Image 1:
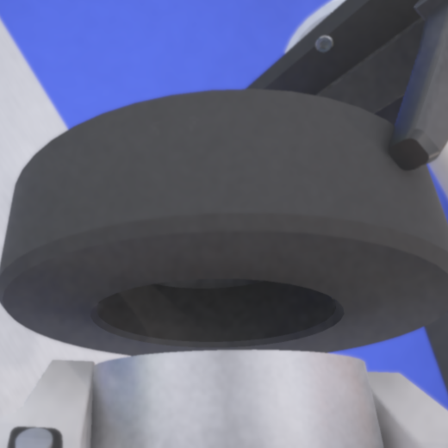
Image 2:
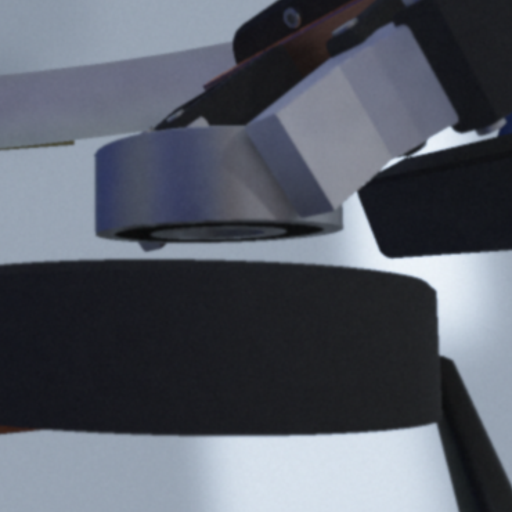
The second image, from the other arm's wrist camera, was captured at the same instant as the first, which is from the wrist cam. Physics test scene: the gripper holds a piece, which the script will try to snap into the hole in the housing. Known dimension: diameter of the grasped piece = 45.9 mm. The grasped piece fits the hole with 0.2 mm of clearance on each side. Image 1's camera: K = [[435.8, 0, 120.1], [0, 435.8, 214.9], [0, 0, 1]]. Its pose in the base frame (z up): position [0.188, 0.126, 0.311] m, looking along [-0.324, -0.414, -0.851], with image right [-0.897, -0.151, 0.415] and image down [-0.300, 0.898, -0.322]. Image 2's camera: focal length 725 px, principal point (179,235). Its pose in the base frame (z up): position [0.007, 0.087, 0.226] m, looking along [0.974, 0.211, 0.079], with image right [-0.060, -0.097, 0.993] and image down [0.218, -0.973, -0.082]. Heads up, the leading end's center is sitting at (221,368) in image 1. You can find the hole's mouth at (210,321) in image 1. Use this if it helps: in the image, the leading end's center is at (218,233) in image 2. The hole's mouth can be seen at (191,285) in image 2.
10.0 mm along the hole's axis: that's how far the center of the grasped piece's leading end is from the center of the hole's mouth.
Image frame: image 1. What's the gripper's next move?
Tilt the piece's back end 4° towards the camera, pivoting on its leading end. Move the piece 1.4 mm left and 5.3 mm away from the camera. Then push it straight in.
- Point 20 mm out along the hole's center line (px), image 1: (217,432)
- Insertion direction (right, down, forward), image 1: [0.04, -0.88, 0.48]
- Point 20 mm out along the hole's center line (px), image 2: (192,178)
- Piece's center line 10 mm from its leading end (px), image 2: (217,180)
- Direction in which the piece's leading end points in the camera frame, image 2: [0.02, 1.00, -0.09]
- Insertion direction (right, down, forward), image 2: [-0.02, 0.99, -0.15]
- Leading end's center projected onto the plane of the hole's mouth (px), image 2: (217,287)
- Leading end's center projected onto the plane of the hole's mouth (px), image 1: (217,313)

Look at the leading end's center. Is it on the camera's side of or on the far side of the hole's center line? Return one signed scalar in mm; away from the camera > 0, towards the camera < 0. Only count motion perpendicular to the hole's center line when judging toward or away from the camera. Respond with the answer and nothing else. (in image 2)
2.5

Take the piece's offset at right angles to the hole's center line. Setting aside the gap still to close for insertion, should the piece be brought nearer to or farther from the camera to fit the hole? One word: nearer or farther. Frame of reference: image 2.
nearer
